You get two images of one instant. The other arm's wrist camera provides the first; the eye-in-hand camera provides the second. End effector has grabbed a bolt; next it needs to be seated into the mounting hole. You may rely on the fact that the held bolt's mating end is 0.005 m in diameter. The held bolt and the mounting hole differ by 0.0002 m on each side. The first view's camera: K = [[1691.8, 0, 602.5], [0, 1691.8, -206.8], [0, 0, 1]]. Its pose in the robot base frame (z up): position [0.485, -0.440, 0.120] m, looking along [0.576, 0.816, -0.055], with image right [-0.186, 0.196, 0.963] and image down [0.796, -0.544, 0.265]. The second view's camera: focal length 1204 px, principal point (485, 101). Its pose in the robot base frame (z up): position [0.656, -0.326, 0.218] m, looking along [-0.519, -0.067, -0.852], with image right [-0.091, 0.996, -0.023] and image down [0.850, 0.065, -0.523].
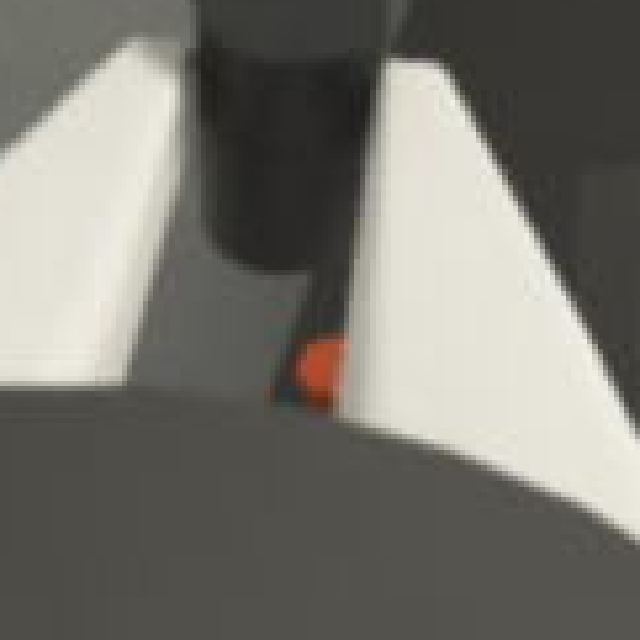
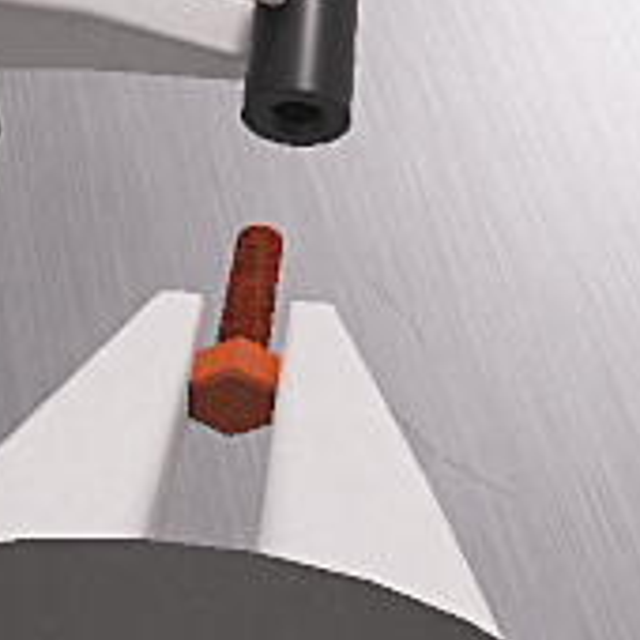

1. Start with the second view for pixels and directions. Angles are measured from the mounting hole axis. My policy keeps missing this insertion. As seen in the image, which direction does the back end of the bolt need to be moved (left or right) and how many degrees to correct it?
Right, 2 degrees
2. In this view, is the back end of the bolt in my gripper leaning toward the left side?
Yes
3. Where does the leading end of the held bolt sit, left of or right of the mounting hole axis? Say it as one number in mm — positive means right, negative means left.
-2.7
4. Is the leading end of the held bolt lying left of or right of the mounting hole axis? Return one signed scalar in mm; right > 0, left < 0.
-2.7
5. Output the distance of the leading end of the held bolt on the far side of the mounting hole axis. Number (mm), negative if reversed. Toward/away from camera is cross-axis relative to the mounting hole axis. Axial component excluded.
-4.1
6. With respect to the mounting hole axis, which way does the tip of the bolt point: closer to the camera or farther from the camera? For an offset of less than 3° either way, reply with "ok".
farther
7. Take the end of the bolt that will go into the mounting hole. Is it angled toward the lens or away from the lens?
Away from the lens
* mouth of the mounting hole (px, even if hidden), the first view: (284, 200)
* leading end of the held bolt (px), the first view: (325, 362)
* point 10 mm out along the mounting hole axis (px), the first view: (282, 274)
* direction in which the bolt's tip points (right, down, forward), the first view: [-0.28, -0.75, -0.60]
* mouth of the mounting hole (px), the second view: (296, 118)
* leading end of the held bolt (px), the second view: (260, 241)
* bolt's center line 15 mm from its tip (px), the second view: (243, 341)
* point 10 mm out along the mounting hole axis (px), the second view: (290, 194)
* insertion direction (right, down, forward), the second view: [-0.01, -0.84, 0.54]
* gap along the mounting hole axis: 18.0 mm
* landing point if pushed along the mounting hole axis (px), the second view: (274, 97)
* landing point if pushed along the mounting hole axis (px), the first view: (334, 236)
